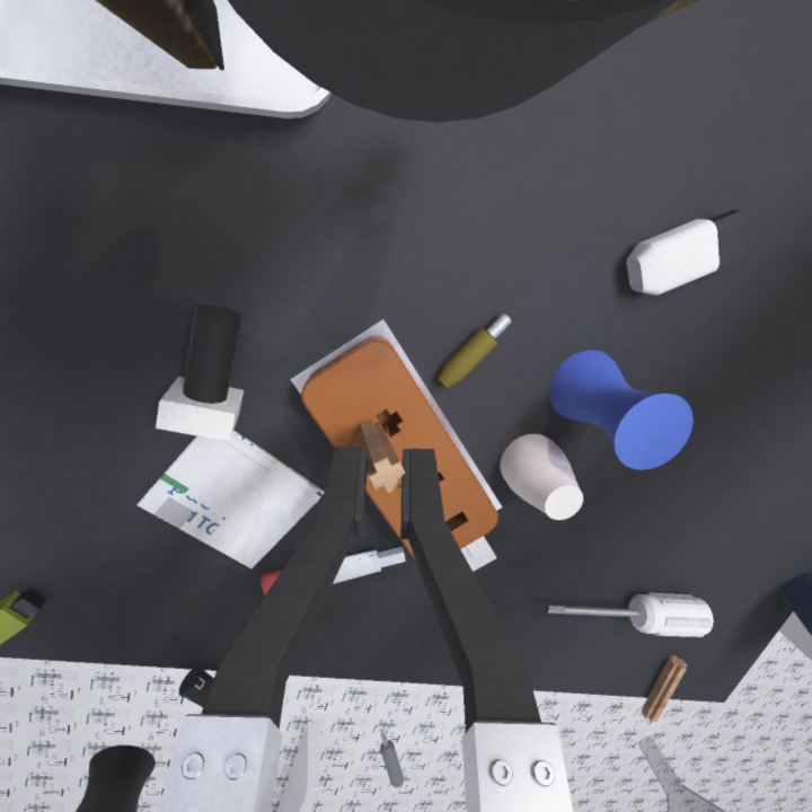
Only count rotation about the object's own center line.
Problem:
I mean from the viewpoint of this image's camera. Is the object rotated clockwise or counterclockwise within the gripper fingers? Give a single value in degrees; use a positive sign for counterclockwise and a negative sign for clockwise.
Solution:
26
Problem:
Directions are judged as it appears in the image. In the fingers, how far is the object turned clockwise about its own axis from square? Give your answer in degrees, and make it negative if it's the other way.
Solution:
-26
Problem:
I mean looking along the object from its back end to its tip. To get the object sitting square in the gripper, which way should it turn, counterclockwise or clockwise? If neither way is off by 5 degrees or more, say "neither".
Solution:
Clockwise
